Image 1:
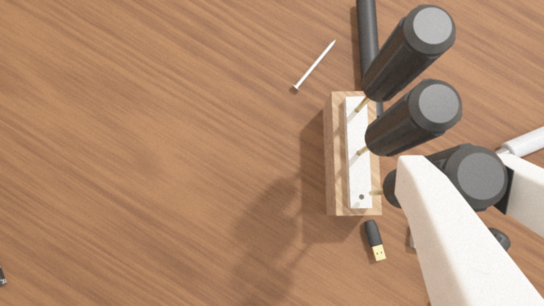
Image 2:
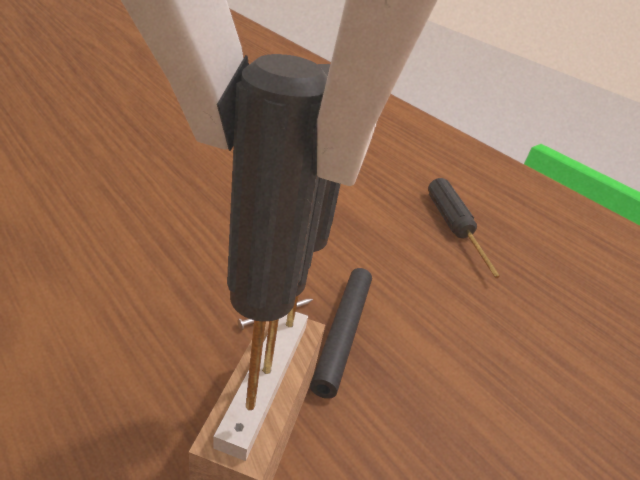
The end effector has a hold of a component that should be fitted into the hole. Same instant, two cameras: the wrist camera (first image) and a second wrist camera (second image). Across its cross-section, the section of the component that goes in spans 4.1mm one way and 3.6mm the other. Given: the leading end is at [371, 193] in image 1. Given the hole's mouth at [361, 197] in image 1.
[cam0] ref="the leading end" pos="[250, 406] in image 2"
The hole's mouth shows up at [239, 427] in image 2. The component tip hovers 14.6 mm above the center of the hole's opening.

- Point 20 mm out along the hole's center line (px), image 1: [368, 196]
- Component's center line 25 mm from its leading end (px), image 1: [381, 191]
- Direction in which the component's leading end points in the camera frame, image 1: [-0.01, 0.14, 0.99]
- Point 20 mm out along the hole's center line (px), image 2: [241, 400]
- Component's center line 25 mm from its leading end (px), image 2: [254, 370]
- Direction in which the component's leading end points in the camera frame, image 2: [-0.15, 0.78, 0.61]
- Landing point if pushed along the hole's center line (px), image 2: [248, 425]
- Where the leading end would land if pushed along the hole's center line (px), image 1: [366, 194]
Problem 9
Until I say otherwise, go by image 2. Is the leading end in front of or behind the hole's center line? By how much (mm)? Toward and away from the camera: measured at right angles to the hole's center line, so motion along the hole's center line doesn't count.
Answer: 0.9 mm behind
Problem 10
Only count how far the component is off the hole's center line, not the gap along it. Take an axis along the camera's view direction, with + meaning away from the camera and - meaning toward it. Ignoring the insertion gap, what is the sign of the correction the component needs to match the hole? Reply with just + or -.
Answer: -
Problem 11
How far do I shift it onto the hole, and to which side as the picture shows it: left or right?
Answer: 3.9 mm to the left
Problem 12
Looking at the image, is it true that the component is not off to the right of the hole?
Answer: No
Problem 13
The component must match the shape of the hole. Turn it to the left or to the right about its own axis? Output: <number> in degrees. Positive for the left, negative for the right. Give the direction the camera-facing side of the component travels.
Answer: 0.0
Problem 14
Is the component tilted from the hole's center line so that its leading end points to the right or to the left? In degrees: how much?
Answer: 0.0 degrees
